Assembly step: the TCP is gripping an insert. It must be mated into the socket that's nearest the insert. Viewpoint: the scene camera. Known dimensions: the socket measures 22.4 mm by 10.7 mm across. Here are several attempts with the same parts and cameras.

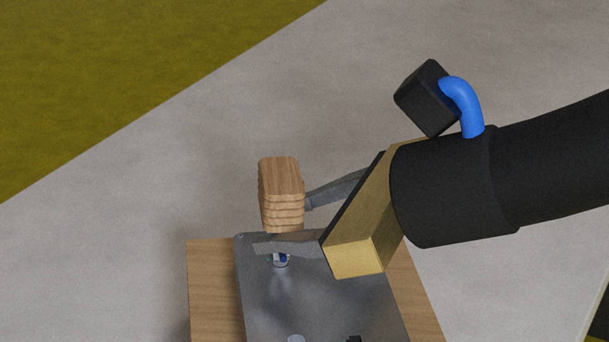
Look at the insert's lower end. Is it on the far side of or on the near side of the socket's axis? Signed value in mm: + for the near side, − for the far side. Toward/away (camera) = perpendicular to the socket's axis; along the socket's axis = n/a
0
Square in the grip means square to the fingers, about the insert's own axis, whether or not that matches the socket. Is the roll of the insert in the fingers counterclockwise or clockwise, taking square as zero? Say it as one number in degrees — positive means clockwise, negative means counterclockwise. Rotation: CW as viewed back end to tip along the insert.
-28
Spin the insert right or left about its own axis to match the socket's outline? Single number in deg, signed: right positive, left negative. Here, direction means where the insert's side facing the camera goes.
1
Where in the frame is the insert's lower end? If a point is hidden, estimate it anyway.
(279, 258)
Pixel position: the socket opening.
(279, 258)

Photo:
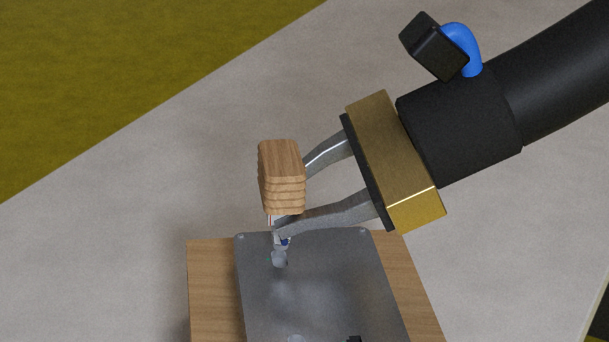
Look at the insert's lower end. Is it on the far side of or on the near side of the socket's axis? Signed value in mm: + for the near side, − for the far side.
0
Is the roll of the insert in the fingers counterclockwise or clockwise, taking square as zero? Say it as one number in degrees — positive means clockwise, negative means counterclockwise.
0
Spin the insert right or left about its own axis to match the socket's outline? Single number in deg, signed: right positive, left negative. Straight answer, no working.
0
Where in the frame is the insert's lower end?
(279, 242)
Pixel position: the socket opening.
(279, 258)

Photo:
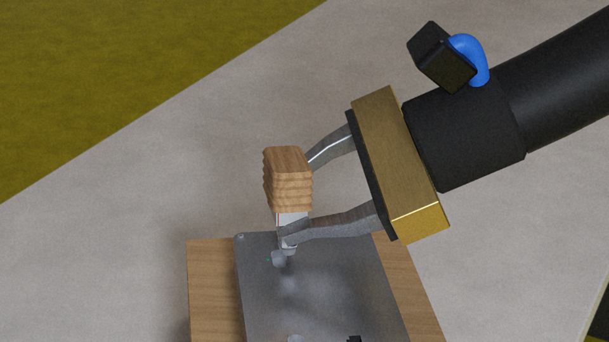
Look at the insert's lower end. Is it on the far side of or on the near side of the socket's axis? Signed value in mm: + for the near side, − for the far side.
0
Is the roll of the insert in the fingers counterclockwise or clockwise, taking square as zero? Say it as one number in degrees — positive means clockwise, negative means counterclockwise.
-2
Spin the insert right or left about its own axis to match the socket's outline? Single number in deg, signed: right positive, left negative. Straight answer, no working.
-2
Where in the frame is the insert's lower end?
(286, 249)
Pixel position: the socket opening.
(279, 258)

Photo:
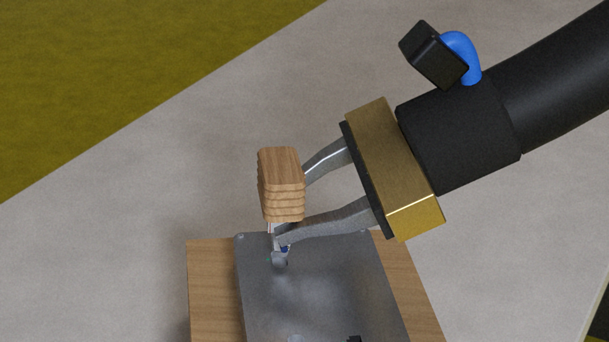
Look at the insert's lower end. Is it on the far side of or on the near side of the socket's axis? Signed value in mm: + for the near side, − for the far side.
0
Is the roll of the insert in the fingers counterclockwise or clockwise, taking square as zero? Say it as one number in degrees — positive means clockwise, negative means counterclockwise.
0
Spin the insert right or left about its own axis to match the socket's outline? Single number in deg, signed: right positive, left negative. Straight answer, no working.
0
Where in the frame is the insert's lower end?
(279, 249)
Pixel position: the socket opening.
(279, 258)

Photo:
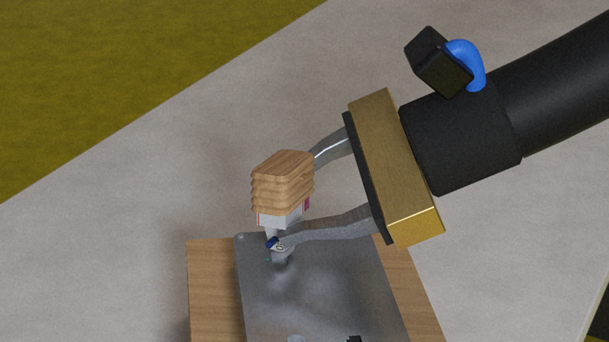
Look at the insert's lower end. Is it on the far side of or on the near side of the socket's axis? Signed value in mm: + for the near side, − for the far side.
-1
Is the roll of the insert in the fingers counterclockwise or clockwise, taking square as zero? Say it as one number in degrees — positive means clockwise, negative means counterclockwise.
31
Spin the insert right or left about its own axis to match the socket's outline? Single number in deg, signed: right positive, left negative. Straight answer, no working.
31
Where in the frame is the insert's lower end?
(283, 252)
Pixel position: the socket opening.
(279, 258)

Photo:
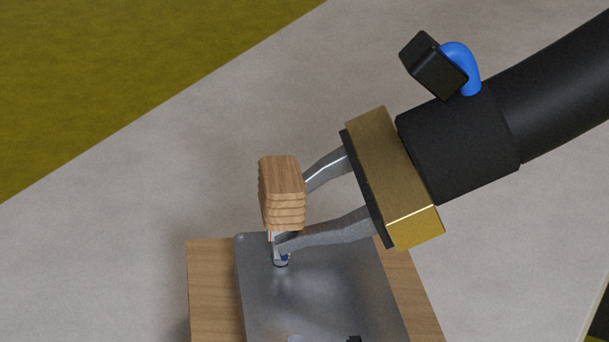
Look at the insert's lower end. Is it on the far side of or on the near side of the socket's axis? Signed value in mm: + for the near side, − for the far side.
0
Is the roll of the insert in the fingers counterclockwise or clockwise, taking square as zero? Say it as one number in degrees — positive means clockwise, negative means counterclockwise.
0
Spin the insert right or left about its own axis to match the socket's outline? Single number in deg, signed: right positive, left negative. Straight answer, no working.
0
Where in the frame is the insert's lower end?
(279, 257)
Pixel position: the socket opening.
(279, 258)

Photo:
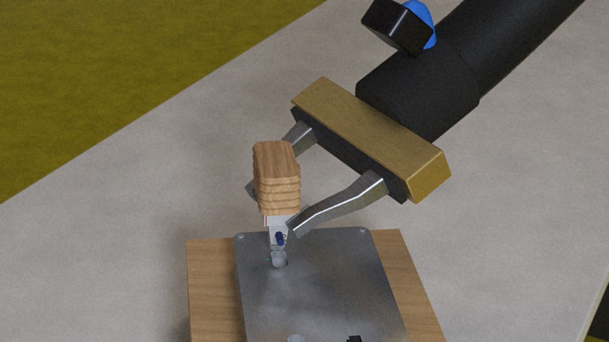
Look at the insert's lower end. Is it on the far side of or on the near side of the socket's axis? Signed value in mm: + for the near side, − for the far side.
-7
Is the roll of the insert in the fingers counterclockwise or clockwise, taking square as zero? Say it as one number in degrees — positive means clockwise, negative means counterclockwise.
24
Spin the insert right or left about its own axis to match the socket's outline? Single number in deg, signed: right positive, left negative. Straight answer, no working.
0
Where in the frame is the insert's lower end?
(276, 242)
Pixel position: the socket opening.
(279, 258)

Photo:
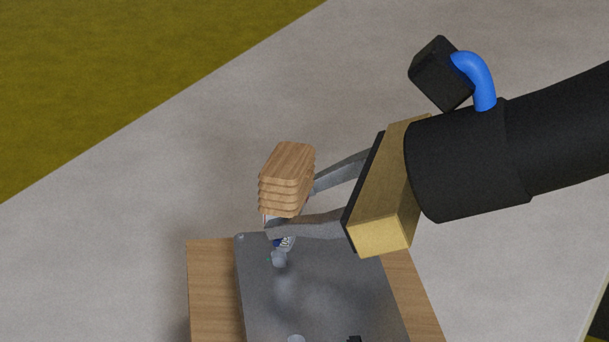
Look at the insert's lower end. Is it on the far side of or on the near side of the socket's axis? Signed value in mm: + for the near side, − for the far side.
-2
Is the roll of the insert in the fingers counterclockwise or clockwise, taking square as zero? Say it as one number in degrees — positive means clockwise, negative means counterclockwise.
0
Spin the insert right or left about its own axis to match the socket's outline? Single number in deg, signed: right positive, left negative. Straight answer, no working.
23
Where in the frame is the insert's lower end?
(285, 244)
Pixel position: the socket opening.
(279, 258)
